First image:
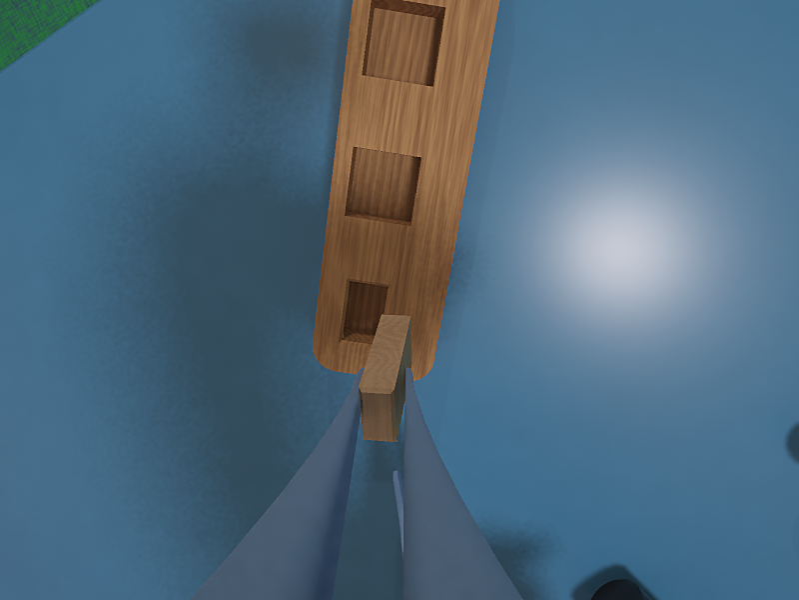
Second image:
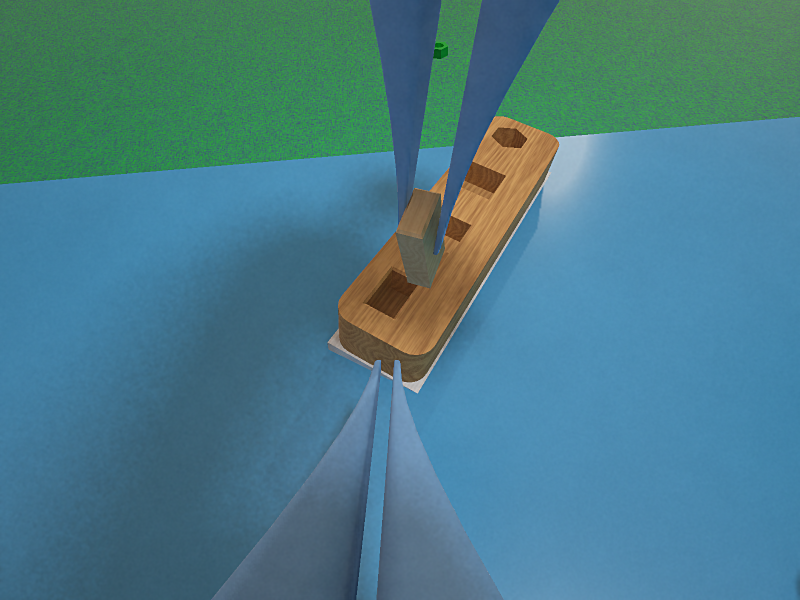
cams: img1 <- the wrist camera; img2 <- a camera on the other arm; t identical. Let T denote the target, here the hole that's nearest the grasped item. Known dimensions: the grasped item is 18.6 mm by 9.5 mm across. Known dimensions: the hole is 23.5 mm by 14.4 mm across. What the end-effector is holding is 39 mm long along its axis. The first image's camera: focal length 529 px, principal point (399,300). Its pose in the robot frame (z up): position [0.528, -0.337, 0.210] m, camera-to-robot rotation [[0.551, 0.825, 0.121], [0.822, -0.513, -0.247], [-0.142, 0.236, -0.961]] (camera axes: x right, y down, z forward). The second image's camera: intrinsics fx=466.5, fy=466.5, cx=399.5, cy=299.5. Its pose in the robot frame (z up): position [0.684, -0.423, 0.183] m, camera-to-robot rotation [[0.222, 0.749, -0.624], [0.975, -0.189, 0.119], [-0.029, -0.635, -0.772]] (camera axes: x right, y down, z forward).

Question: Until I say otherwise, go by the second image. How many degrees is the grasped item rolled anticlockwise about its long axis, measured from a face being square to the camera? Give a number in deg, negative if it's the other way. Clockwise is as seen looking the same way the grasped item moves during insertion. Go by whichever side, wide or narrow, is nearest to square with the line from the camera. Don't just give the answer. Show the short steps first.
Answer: Across its tip, its midline runs from (417,264) to (435,269)
Square to the camera, that would run from (417,268) to (435,265)
So it's rolled about 27° clockwise
So: -27

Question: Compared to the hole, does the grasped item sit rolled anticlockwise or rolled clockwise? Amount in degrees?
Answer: Anticlockwise, 9°

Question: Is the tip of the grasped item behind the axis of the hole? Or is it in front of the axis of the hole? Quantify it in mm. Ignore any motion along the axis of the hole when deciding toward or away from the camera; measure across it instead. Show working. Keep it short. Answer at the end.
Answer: The second image: tip at (426,266), hole at (393,291)
The first image: tip at (397,337), hole at (364,314)
Let g be the gap along the axis, d the offset away from the second image's camera, and s the offset to the right in the second image
s ≈ 12.3 mm
In the second image it looks 11.8 mm out along the axis: 0.6 g + 0.8 d - 0.04 s = 11.8
In the first image it looks 4.7 mm out along the axis: 0.29 g - 0.84 d - 0.45 s = 4.7
Solving: g = 25.2 mm, d = -3.5 mm
So: In front, 3.5 mm

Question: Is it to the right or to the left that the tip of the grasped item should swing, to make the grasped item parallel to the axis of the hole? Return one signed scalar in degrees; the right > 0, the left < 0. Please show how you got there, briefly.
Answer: Tip at (426,266)
30 mm back along its center line: (420,225)
If it were straight, that would be at (437,212)
The difference has a component of 15.4 px to the left
At about 2.86 px/mm, that's 15.4 / 2.86 = 5.4 mm
Its tail end leans asin(5.4 / 30) = 10° that way, so its tip points to the right
So: -10

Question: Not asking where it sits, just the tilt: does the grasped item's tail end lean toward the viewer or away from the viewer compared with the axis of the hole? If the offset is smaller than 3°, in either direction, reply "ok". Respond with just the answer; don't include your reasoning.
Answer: Toward

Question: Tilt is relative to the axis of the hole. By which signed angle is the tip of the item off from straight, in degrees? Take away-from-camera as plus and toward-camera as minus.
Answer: +13°

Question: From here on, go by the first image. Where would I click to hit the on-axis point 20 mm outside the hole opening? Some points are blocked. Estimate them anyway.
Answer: (360,331)

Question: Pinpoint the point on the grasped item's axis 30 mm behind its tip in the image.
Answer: (382,397)

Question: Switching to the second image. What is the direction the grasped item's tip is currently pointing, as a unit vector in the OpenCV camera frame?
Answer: [0.13, 0.41, 0.90]

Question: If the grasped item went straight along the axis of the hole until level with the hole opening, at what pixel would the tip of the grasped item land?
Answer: (419,302)

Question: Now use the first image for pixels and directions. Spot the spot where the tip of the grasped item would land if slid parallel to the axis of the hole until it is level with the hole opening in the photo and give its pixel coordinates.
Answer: (398,316)

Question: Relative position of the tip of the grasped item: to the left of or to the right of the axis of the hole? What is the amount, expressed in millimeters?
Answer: Right, 12.7 mm
